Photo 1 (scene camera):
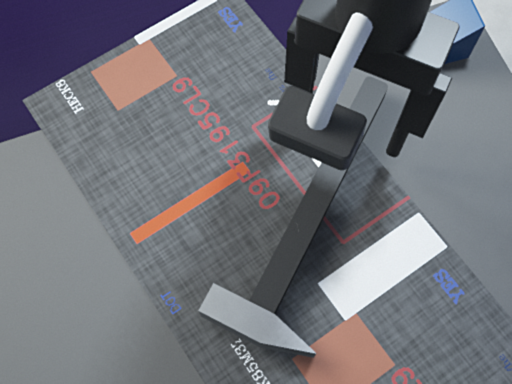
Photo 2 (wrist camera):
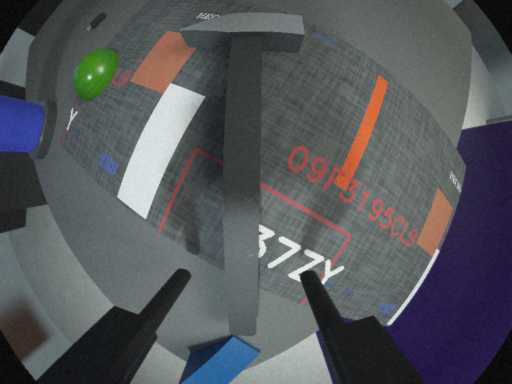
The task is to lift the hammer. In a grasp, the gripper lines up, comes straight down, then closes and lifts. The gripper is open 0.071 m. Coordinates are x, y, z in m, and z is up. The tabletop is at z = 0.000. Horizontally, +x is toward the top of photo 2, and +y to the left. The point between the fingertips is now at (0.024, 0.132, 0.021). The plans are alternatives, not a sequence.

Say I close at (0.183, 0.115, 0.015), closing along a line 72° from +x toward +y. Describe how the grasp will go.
A finger hits the hammer on the way in.

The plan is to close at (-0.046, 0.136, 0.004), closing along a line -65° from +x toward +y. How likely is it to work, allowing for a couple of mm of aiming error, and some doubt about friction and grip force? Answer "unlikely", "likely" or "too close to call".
unlikely

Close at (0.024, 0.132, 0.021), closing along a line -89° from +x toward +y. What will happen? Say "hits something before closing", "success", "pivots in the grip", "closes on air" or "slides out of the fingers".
closes on air

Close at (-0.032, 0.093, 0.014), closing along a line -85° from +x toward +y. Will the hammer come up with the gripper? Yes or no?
No

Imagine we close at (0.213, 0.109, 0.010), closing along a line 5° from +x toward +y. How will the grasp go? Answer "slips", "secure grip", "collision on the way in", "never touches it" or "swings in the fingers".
secure grip
